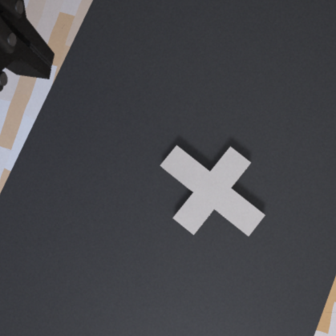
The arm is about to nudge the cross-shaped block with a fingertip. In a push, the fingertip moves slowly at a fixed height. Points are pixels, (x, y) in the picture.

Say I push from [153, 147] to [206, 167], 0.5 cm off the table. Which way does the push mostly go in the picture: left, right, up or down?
right

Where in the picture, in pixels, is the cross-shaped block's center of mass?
[212, 190]

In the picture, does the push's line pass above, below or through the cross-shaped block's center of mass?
Above it

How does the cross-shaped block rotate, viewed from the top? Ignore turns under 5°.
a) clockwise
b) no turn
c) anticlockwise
a
